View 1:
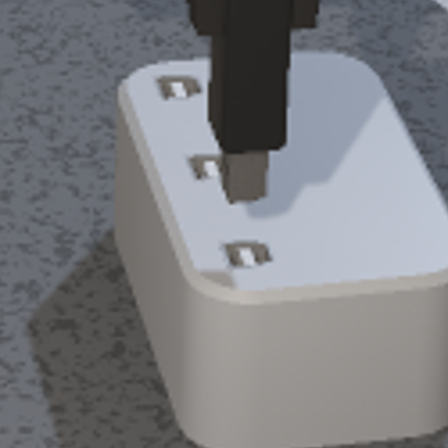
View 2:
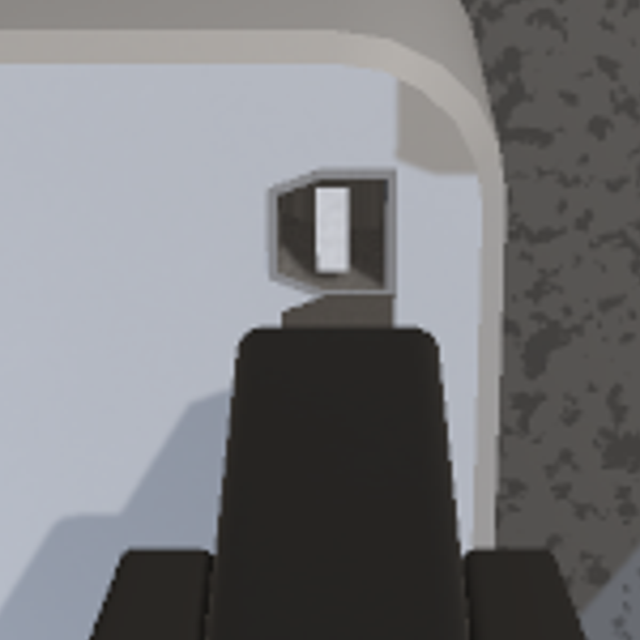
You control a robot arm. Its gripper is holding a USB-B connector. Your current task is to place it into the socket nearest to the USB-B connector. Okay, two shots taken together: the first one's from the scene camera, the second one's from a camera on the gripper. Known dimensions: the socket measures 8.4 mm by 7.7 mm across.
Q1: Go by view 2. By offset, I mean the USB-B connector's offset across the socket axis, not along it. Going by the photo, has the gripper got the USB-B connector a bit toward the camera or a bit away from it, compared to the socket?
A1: A bit away from the camera, 3.8 mm.
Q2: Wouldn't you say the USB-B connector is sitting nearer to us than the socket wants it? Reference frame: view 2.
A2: No
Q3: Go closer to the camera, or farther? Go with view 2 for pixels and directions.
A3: Closer.
